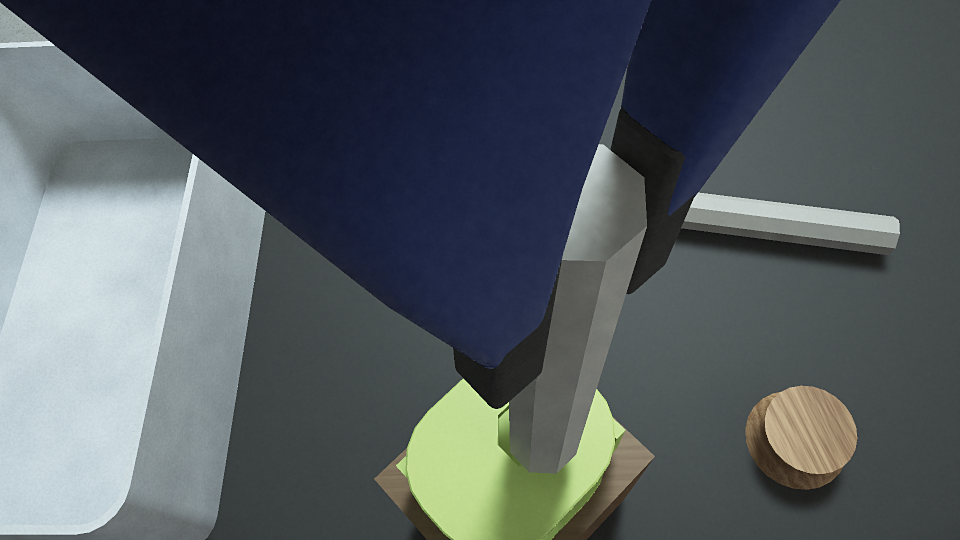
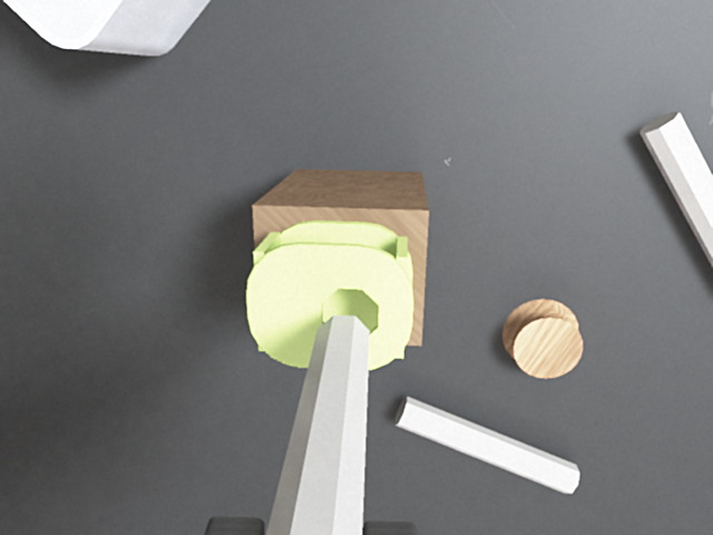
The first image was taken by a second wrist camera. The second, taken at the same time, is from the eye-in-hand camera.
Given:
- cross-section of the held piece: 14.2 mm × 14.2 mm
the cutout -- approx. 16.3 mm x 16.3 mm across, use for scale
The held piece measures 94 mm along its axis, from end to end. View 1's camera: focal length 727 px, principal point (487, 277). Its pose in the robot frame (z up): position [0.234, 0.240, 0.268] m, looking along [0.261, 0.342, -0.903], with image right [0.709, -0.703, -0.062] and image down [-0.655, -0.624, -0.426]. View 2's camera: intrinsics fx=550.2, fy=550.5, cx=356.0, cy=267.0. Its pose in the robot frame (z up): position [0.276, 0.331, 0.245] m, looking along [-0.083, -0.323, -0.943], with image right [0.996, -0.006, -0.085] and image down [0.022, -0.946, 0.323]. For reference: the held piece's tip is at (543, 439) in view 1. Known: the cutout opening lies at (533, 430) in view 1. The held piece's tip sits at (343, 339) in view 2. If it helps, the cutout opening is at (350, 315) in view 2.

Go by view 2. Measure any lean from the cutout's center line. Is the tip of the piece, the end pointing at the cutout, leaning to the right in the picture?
No

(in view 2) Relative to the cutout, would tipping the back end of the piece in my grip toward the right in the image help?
No

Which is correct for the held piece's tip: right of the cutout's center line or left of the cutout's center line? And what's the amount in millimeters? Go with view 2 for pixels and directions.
0 mm

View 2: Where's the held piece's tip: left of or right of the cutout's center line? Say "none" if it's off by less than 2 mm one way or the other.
none

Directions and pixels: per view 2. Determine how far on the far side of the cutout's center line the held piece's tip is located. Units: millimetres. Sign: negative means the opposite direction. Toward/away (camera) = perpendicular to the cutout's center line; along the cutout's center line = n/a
+4

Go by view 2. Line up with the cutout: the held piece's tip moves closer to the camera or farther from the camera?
Closer

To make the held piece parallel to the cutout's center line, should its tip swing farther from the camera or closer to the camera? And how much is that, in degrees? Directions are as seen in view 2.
Closer, 1°
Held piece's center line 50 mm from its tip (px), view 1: (554, 355)
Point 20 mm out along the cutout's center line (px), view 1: (533, 406)
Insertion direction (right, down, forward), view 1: [0.06, 0.43, 0.90]
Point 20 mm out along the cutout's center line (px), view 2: (342, 348)
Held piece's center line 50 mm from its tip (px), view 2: (327, 456)
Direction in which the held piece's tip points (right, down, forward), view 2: [0.04, -0.32, 0.95]
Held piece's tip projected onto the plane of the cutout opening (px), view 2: (345, 328)
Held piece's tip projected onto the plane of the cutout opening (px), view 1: (542, 446)

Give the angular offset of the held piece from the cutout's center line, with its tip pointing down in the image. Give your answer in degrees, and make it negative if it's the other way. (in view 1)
+2

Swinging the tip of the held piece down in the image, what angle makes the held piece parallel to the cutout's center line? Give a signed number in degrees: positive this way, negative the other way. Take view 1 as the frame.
-2
